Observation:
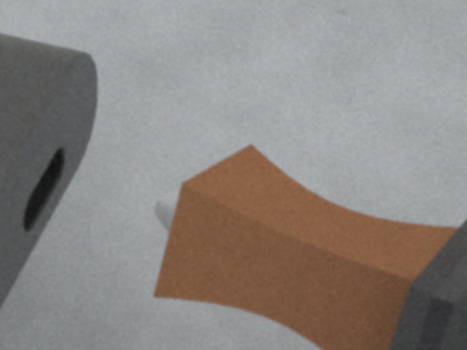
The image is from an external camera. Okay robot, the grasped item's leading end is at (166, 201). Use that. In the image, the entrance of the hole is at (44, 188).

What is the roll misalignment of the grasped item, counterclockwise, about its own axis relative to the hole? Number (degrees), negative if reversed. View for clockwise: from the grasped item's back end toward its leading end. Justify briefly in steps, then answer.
Across its leading end, its midline runs from (164, 208) to (168, 193)
Matched to the hole, that would run from (166, 207) to (166, 195)
So it's rolled about 26° clockwise
Answer: -26
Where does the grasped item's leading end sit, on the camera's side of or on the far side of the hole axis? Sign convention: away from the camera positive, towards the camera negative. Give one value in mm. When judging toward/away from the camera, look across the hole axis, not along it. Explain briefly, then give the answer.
Leading end at (166, 201), hole at (44, 188)
Gap along the axis ≈ 22.3 mm
Pushed straight in, it lands at (49, 172)
Its miss has a component of 0.8 px away from the camera
Scale that way ≈ 1.74 px/mm
Offset = 0.8 / 1.74 = 0.5 mm
Answer: 0.5
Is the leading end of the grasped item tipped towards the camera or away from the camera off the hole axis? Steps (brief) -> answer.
If it were straight, the grasped item would be seen about 77° from end-on
It's seen about 70° from end-on
Its back end leans 77 - 70 = 7° towards the camera, so its leading end points away from the camera
Answer: away
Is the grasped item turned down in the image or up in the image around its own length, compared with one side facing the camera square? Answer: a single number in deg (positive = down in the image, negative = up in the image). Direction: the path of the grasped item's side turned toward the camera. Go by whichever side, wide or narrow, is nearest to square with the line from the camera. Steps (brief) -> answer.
Across its leading end, its midline runs from (164, 208) to (168, 193)
Square to the camera, that would run from (163, 209) to (170, 192)
So it's rolled about 25° down in the image
Answer: 25
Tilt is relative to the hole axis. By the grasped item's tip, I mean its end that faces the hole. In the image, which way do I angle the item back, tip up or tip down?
Tip down
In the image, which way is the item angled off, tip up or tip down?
Tip up
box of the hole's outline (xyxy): [24, 148, 64, 230]
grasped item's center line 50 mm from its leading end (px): (434, 315)
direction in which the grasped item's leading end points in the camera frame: [-0.86, -0.33, 0.38]
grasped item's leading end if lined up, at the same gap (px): (162, 218)
